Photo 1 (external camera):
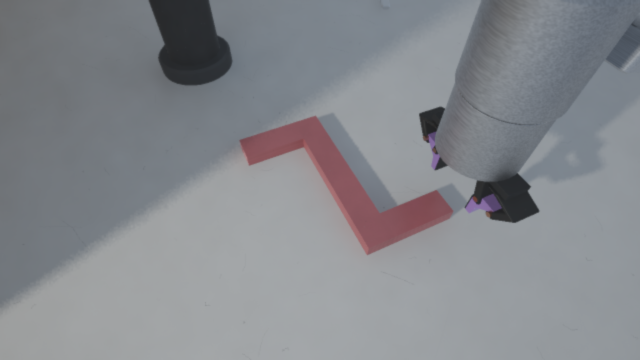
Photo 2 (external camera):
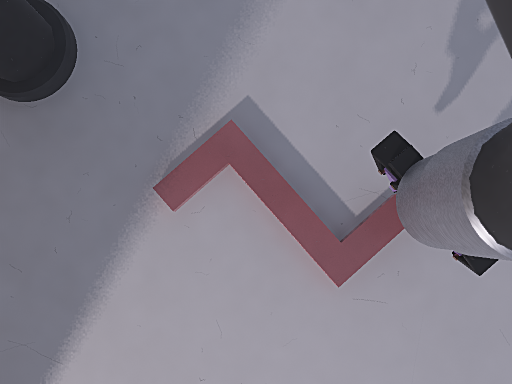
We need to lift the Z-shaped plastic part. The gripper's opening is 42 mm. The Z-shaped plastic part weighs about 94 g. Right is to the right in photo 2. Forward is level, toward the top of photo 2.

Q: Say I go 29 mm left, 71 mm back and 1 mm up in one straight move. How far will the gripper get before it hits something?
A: All the way
